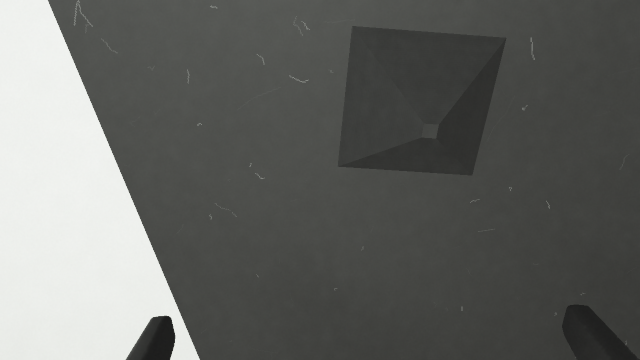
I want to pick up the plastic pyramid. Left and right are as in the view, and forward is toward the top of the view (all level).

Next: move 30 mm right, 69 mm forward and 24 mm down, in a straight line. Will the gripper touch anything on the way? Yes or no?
No
